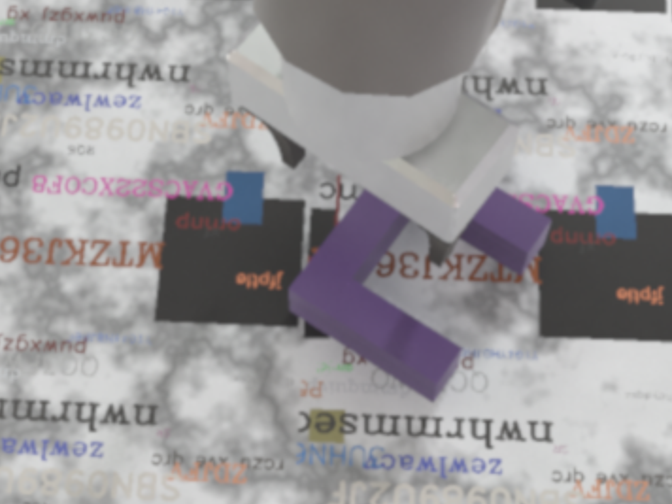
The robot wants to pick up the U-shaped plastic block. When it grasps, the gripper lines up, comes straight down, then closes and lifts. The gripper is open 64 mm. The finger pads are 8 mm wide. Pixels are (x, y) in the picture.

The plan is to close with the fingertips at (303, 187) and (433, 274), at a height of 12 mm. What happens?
It's held firmly, and lifts cleanly.
